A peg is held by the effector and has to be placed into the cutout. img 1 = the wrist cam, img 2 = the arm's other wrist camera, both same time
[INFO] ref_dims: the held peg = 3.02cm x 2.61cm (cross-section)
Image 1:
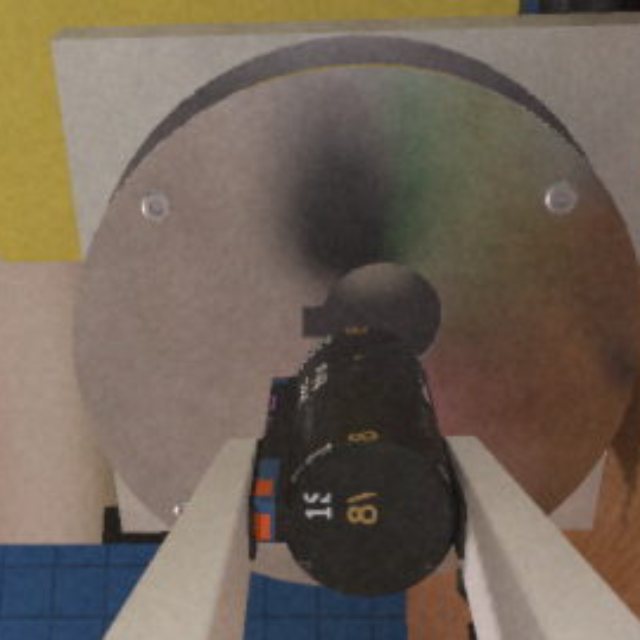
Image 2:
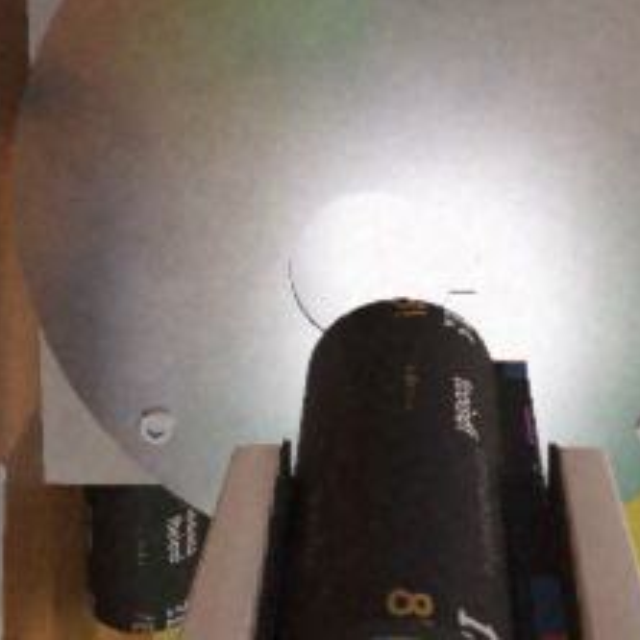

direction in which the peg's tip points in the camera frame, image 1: [0.05, -0.49, 0.87]

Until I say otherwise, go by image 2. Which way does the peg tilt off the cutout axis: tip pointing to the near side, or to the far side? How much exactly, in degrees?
9 deg to the near side

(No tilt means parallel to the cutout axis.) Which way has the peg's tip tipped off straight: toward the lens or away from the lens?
Toward the lens, by 9°.

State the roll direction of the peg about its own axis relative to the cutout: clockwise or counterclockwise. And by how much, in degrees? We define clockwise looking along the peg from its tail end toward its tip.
0 deg

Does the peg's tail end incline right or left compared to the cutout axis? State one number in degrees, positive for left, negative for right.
-1
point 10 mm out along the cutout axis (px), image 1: [383, 341]
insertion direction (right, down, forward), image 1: [0.04, -0.62, 0.78]
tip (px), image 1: [361, 390]
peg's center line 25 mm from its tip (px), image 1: [364, 440]
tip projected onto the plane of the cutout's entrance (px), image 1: [356, 315]
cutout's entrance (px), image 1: [381, 321]
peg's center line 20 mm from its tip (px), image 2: [400, 474]
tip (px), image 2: [401, 376]
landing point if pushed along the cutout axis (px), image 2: [404, 280]
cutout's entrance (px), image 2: [370, 271]

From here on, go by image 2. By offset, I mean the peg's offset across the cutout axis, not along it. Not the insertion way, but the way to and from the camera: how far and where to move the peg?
1 mm closer to the camera

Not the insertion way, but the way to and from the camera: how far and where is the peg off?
1 mm too far from the camera
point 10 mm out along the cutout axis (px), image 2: [368, 295]
